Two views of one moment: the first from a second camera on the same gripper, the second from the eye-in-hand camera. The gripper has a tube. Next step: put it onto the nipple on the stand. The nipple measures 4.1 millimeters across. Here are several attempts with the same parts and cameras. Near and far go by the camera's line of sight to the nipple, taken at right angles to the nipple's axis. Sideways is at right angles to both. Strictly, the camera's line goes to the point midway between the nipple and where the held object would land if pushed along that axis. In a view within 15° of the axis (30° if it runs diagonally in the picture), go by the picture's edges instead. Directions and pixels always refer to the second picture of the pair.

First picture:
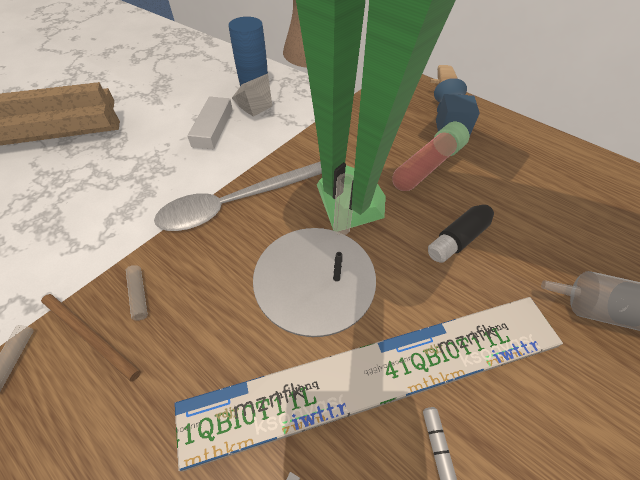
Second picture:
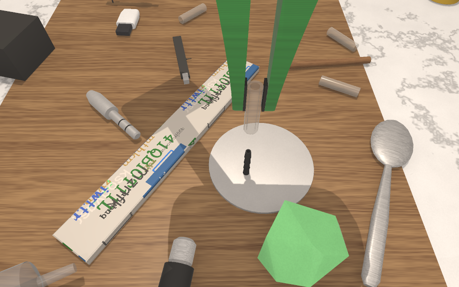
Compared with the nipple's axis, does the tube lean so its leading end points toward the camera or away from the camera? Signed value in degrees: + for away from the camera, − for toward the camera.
0

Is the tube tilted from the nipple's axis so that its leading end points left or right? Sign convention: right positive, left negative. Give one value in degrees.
0

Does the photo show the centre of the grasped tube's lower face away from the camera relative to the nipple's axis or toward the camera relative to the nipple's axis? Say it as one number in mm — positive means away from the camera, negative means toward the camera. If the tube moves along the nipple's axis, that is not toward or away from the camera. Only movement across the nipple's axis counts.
0.0
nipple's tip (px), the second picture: [248, 151]
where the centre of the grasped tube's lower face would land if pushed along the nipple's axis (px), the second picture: [248, 151]

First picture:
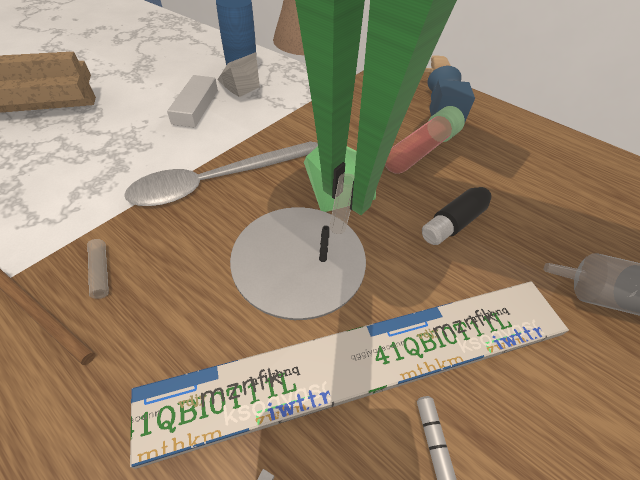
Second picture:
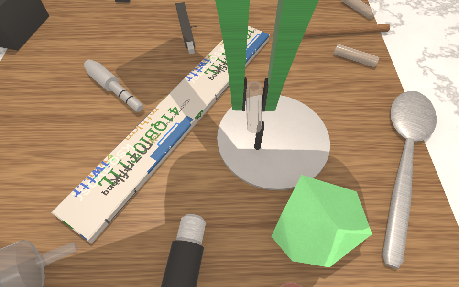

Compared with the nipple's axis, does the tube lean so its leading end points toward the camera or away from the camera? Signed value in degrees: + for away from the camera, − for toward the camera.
0

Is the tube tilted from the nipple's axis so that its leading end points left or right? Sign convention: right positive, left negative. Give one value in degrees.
+4

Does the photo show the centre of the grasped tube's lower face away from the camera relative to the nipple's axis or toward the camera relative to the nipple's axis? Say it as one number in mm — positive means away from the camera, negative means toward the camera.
-4.1
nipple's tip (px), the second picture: [261, 122]
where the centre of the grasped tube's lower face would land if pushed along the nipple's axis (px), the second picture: [254, 128]

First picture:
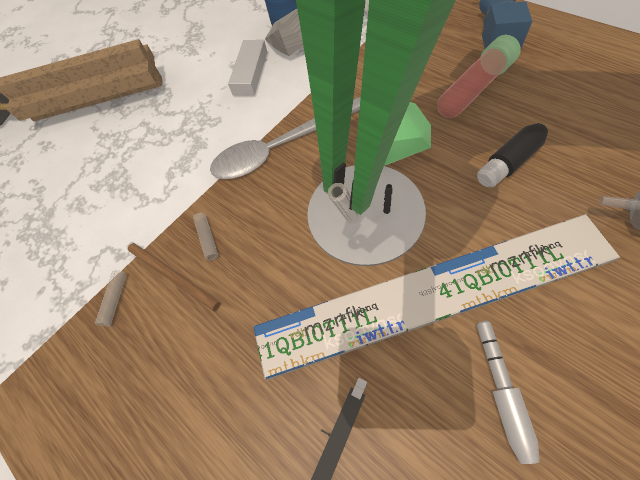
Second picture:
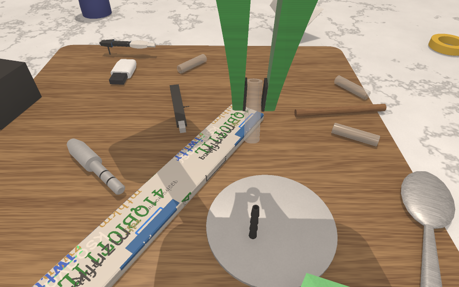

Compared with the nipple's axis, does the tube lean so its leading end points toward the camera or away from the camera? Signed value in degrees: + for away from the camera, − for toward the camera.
-16

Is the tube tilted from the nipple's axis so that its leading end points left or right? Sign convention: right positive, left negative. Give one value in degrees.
+2

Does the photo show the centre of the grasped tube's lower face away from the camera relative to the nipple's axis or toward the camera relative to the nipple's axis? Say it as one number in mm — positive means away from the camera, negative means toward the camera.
+30.6
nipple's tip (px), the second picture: [255, 207]
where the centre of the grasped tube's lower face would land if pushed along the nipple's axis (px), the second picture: [250, 159]

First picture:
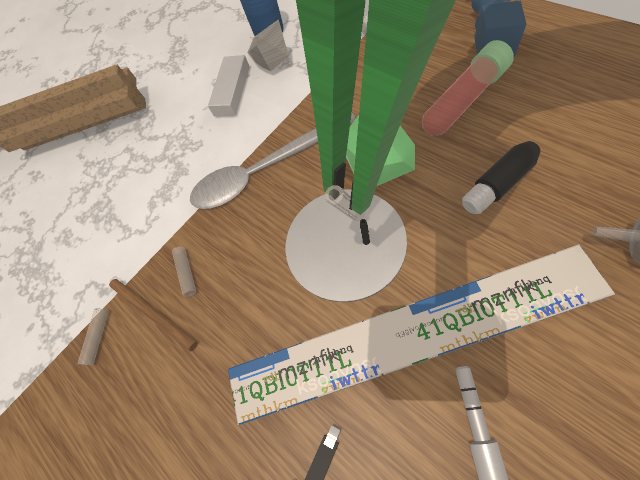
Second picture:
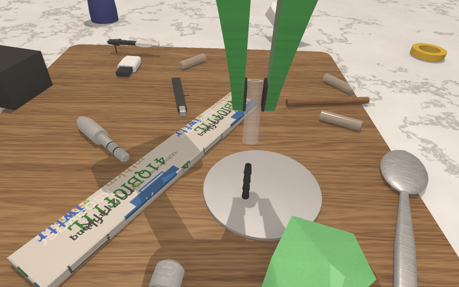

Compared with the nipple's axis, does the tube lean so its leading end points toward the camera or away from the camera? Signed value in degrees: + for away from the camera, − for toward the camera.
-19

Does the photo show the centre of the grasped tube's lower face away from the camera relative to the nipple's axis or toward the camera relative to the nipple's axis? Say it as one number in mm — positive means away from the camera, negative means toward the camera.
+2.6
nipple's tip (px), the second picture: [248, 165]
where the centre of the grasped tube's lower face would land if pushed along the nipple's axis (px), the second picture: [248, 161]

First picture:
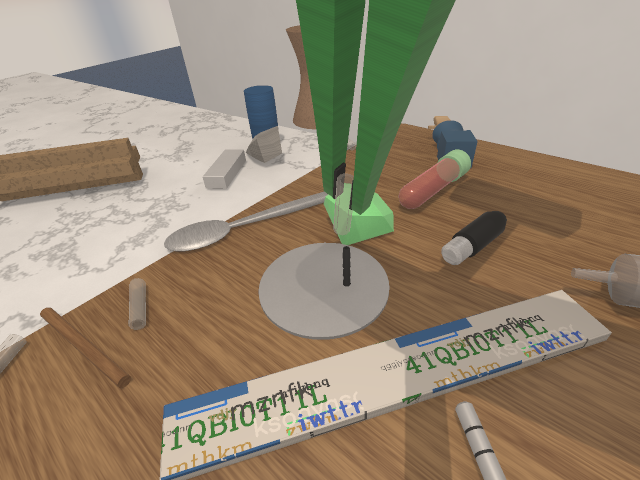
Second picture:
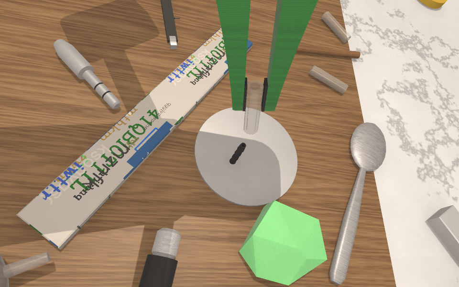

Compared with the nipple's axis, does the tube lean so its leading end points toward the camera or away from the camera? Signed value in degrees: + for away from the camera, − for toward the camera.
-2

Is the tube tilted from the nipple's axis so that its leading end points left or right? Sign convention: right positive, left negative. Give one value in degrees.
+16

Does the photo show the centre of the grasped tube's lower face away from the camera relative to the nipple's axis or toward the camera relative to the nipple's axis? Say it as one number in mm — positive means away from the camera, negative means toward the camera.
+2.8
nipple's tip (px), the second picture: [243, 145]
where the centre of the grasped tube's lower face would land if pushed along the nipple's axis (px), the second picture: [243, 140]
